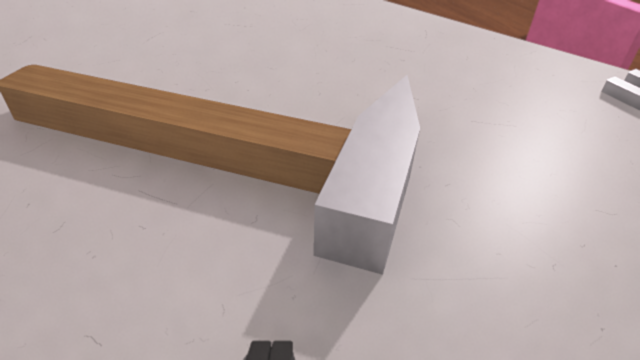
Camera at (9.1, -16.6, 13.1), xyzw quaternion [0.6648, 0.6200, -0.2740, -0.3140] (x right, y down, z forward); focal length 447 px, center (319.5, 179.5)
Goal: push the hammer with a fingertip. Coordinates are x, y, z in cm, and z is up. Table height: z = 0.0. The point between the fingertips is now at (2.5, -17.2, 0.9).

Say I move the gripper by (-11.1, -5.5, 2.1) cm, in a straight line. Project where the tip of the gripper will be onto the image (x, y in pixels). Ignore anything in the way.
(142, 95)

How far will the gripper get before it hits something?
All the way

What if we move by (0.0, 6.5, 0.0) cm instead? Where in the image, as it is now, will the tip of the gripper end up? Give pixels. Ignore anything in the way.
(490, 339)

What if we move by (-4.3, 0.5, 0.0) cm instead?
(284, 239)

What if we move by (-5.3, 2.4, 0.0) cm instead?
(335, 217)
